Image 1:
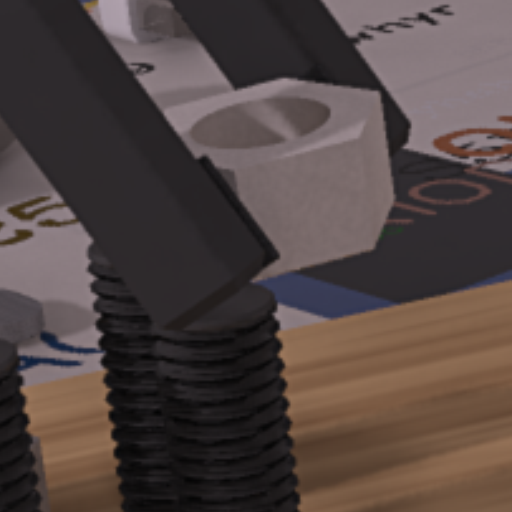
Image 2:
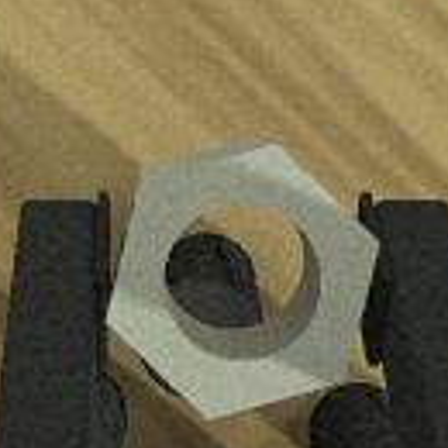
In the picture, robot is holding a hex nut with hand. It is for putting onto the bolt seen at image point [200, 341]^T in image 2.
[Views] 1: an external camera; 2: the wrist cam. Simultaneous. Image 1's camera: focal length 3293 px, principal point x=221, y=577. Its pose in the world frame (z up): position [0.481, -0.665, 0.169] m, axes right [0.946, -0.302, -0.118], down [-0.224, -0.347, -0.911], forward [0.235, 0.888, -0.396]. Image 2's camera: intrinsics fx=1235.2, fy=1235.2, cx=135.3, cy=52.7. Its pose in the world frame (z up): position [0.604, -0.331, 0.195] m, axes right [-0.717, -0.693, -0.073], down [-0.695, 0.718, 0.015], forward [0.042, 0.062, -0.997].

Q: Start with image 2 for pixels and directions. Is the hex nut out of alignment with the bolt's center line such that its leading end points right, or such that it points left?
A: left

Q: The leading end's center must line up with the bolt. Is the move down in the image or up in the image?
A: down

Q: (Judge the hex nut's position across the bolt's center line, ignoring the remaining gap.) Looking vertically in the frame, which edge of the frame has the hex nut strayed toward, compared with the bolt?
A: The top edge

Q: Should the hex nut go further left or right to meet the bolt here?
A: left

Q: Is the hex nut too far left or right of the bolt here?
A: right
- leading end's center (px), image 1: x=277, y=232
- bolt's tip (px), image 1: x=211, y=301
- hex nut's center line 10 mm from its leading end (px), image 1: x=264, y=152
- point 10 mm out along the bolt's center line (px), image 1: x=201, y=222
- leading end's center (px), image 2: x=232, y=258
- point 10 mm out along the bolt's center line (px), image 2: x=199, y=362
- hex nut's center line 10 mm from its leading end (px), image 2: x=239, y=275
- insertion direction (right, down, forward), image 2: [0.07, -0.02, 1.00]
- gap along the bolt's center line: 10.5 mm
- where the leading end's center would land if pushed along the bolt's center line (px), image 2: x=231, y=243
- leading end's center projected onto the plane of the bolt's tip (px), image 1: x=287, y=317
